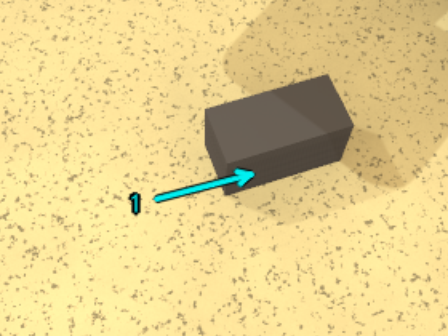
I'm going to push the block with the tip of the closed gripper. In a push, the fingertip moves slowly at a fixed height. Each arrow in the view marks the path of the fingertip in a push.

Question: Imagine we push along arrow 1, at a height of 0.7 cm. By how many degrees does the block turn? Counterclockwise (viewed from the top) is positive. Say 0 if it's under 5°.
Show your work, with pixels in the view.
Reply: The push goes from [156, 198] to [250, 174].
In the view, it goes mostly right.
The center of mass is at [275, 135]. Projected to the push's height, it's at [274, 143].
The push's line passes below the center of mass.
Pushing right, below the center of mass, turns it counterclockwise.
Answer: 19
